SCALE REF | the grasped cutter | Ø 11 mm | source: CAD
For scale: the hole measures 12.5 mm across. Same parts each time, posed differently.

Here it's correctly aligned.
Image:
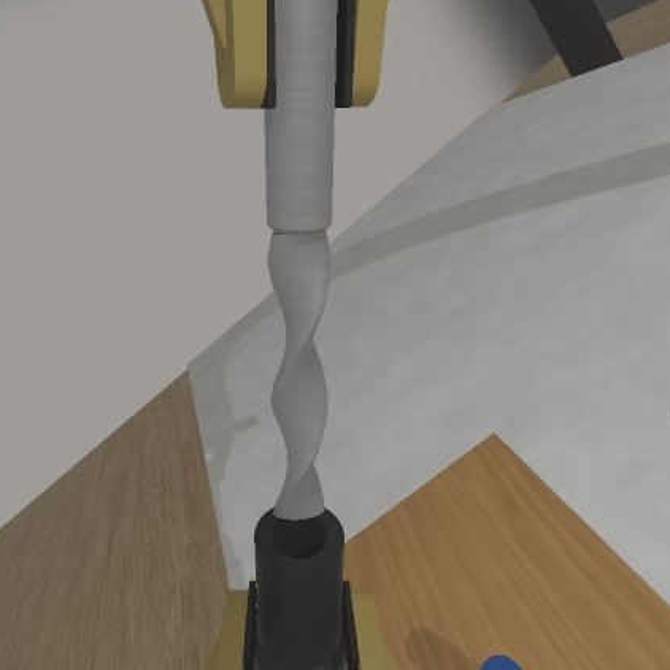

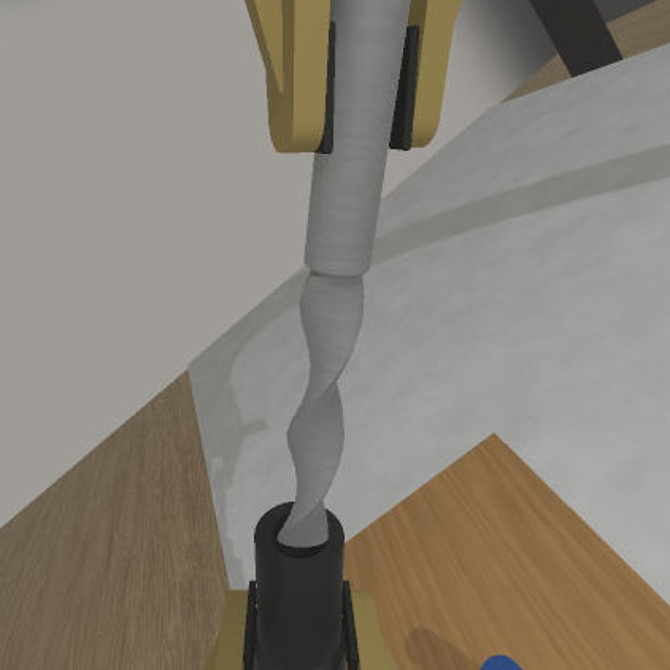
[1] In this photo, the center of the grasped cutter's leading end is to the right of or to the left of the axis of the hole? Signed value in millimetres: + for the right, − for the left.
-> 0.8
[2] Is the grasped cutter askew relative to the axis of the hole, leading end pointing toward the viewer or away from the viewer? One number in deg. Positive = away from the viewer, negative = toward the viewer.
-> 2

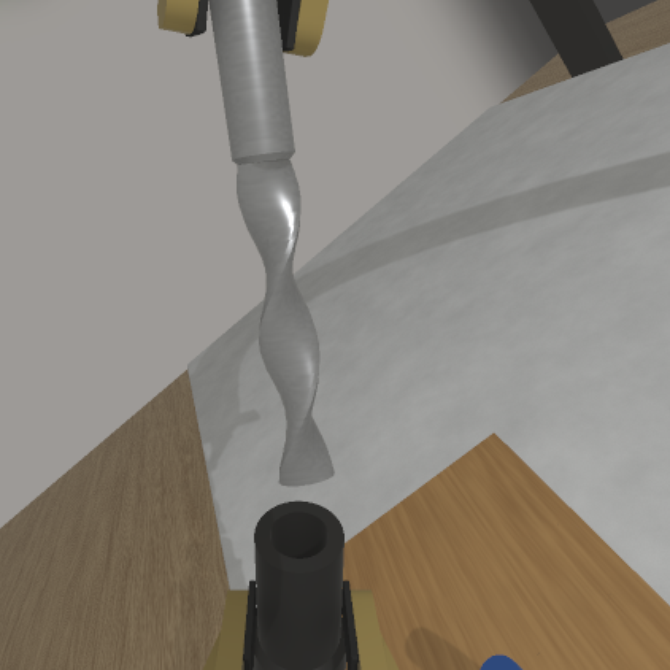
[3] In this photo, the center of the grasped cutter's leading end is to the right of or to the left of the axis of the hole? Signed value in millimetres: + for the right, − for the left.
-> 1.5
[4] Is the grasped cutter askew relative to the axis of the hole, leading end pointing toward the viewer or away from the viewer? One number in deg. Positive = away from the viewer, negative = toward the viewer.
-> -9

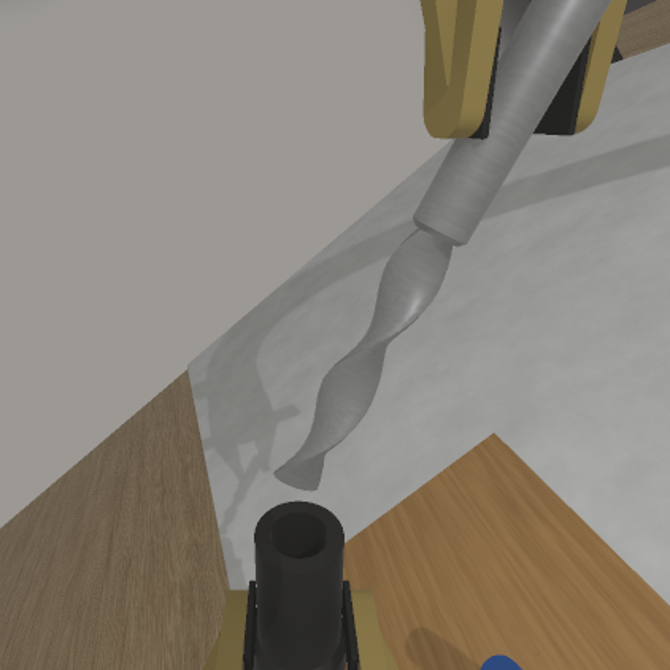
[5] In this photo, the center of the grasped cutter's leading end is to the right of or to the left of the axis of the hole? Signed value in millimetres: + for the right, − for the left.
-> -0.7
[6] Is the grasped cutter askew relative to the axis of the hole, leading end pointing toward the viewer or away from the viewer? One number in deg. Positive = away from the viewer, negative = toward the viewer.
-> -3

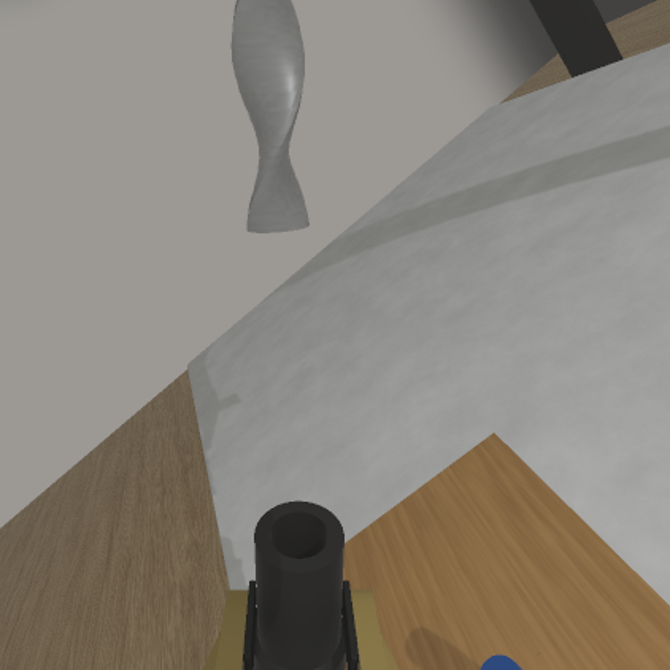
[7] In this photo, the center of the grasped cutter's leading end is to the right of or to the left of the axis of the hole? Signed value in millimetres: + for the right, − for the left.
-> -3.6
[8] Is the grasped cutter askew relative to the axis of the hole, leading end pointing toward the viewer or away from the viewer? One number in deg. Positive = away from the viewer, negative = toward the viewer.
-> 6

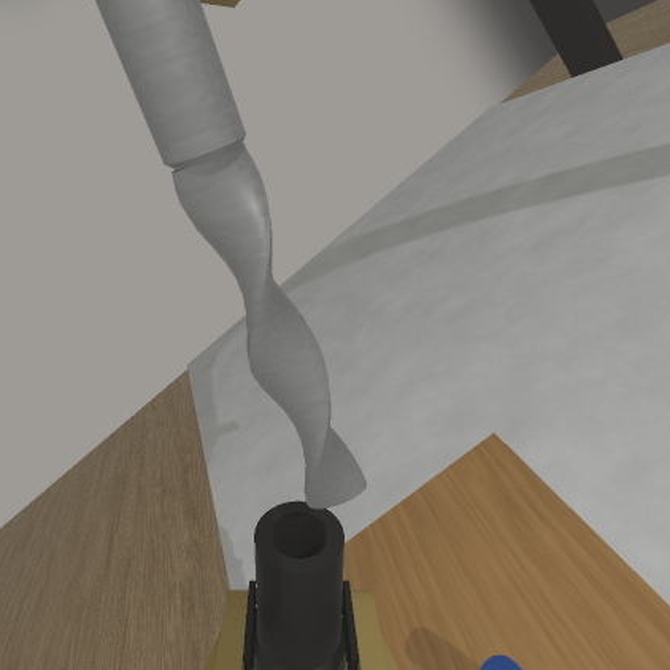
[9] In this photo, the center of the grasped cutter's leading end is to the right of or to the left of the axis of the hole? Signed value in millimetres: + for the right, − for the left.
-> 7.1
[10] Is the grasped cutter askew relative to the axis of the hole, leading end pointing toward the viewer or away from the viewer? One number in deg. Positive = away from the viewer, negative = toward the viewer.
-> 6

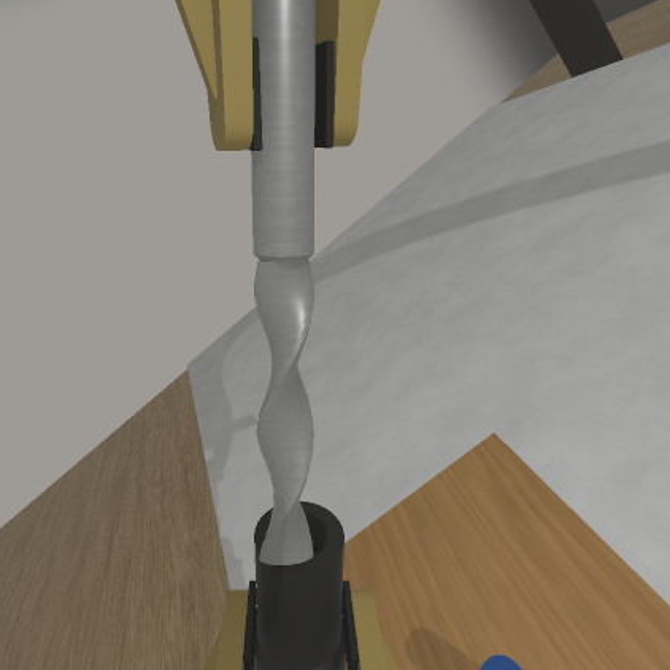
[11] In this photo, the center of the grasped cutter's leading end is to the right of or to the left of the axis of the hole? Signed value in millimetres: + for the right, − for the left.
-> -2.7
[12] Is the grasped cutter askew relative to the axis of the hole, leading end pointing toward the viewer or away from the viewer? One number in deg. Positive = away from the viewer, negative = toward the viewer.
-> -10

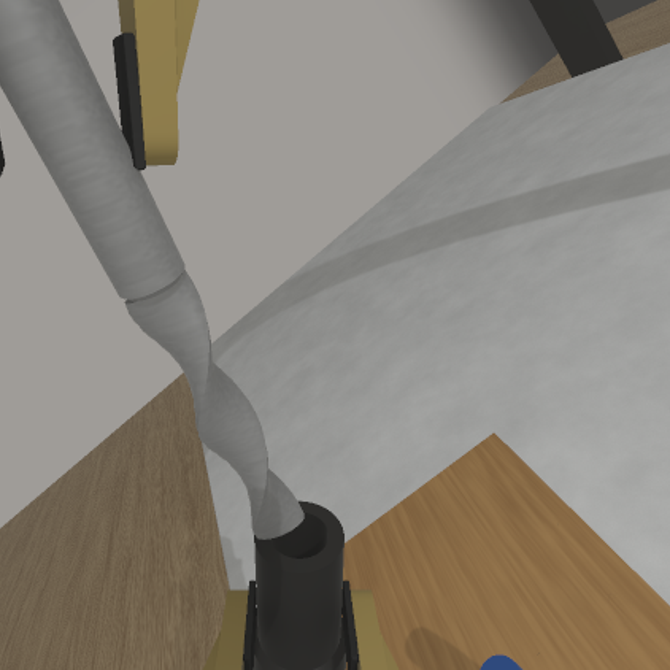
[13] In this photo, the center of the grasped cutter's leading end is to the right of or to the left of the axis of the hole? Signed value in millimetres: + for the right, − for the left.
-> -4.0
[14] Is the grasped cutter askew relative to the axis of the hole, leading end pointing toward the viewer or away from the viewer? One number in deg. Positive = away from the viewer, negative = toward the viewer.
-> 9
